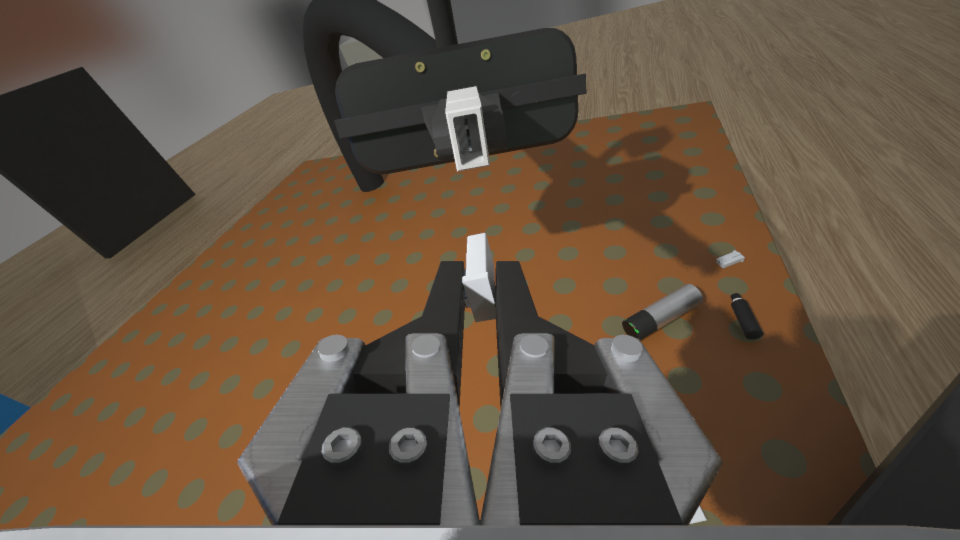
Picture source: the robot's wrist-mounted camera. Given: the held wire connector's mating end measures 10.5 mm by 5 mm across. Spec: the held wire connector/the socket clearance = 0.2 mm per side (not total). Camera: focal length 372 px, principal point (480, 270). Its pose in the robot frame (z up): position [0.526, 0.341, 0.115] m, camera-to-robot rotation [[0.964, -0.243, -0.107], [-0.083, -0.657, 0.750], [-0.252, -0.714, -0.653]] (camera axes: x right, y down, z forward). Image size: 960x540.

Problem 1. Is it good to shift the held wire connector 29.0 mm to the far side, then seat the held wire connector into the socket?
Not yet. That move goes the wrong way. Swing the held wire connector's back end 3° right, pivoting on its tip. Turn it 4° clockwise, as seen from its back end. Move the held wire connector 29.0 mm to the near side. Then guide it straight in.
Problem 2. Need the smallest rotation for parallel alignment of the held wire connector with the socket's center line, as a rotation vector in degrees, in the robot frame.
[1, 0, 3]
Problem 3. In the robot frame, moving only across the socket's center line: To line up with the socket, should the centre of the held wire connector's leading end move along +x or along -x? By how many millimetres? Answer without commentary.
+x, 4.9 mm
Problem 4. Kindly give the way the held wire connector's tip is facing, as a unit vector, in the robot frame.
[0.05, 0.99, -0.13]
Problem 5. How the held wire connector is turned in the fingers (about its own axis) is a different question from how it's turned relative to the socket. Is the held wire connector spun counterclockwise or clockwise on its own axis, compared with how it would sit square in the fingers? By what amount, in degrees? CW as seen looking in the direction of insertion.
counterclockwise, 13°
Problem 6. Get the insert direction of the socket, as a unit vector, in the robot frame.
[0.00, 0.99, -0.12]
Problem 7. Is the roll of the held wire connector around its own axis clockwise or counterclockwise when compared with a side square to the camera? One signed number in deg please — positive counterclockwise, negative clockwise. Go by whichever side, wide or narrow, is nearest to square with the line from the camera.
13
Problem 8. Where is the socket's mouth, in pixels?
(468, 140)
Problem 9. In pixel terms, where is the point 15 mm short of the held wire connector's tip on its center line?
(481, 284)
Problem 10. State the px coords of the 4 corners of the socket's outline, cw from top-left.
(452, 117), (476, 112), (484, 161), (461, 165)
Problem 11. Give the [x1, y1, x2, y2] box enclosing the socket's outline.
[452, 112, 484, 165]
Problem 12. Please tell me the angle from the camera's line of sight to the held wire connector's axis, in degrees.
32°
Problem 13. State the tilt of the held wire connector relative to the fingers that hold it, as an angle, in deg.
0°
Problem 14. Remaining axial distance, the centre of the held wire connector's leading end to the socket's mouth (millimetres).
0.3 mm
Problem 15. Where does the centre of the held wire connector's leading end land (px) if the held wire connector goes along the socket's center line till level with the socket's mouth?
(480, 250)
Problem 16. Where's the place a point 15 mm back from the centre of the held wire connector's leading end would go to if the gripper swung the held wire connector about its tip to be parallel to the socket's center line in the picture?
(484, 284)
